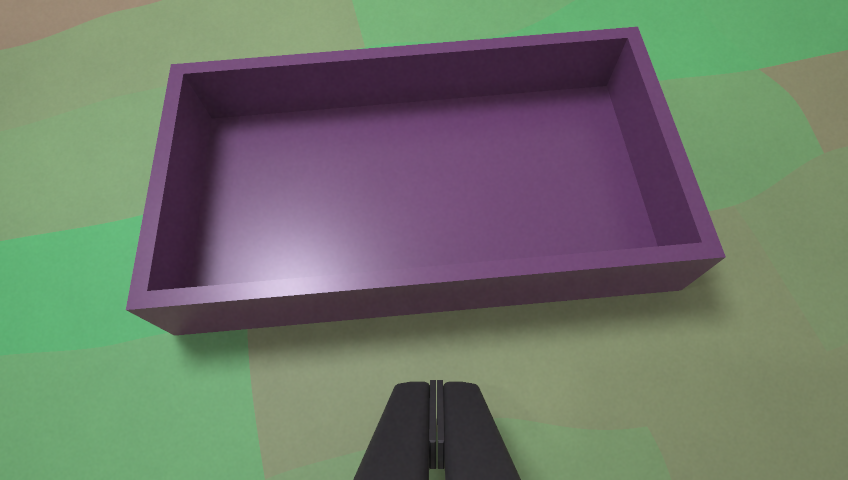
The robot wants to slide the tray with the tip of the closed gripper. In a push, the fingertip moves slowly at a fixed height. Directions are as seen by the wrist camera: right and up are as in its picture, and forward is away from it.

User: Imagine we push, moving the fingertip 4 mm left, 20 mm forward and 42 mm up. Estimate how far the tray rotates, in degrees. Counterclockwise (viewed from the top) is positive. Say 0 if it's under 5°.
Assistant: 0
